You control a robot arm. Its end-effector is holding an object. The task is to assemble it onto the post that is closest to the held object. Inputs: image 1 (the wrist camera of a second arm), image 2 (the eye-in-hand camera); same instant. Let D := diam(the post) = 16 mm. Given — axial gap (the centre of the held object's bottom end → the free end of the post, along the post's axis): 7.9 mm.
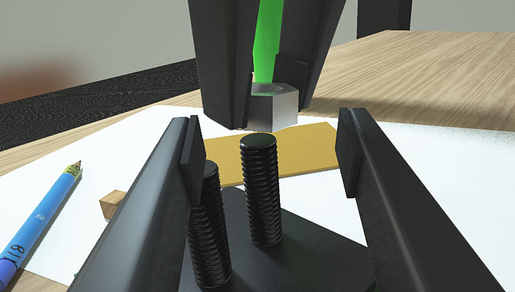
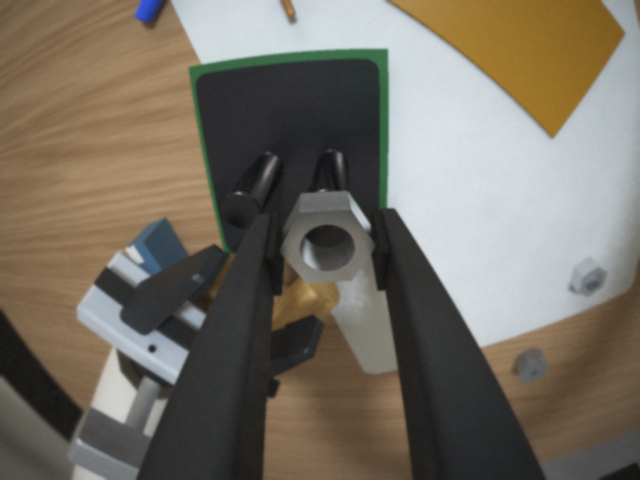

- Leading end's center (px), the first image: [261, 121]
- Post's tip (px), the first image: [257, 139]
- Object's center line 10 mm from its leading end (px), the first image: [261, 97]
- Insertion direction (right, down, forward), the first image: [0.07, 0.91, 0.40]
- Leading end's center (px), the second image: [326, 226]
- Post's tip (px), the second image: [325, 210]
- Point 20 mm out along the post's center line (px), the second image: [321, 239]
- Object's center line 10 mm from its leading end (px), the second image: [327, 242]
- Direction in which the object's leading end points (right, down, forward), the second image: [-0.01, -0.53, 0.85]
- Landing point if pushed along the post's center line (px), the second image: [327, 215]
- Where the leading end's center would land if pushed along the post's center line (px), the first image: [262, 139]

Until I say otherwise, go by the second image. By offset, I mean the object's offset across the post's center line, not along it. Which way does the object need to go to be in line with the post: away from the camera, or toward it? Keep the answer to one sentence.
It needs to go toward the camera.

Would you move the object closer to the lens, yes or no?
Yes

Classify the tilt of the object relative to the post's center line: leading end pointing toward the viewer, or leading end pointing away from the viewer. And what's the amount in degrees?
Away, 1 degree

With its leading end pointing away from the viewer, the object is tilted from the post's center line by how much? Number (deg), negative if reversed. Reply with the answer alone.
1
